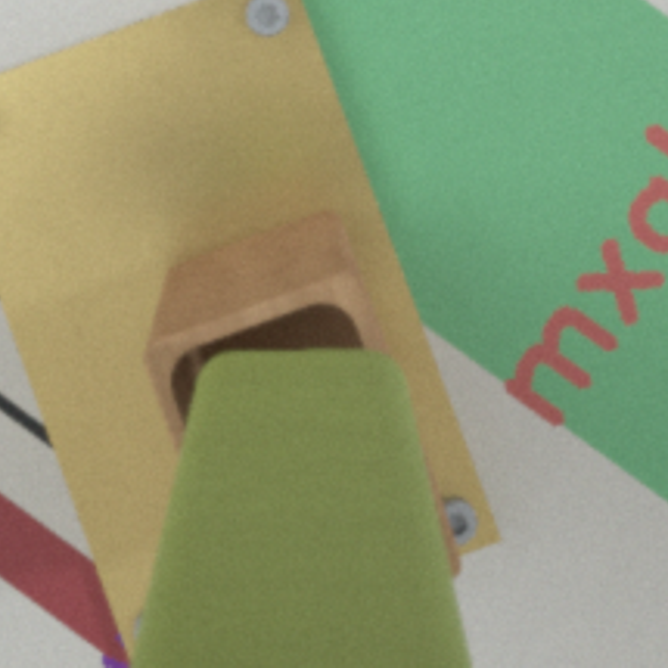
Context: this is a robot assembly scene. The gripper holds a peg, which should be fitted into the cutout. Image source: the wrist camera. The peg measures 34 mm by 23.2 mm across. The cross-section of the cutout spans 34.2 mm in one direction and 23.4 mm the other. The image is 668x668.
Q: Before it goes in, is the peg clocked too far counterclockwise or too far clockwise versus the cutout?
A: clockwise

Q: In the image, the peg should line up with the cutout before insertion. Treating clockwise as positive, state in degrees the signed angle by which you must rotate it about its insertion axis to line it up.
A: -19°

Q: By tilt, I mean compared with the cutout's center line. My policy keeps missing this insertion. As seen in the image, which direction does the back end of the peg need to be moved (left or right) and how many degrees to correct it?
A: Right, 2 degrees

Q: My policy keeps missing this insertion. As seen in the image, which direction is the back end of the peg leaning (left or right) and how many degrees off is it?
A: Left, 2 degrees

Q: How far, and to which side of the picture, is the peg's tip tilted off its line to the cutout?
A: 2° to the right
